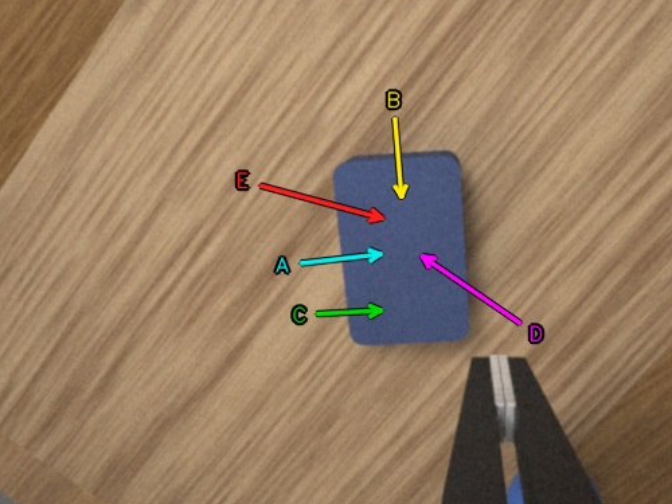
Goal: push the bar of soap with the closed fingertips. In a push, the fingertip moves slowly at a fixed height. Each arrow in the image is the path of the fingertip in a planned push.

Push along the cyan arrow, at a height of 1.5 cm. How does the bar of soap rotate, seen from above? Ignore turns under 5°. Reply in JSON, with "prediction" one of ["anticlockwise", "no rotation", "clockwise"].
{"prediction": "no rotation"}
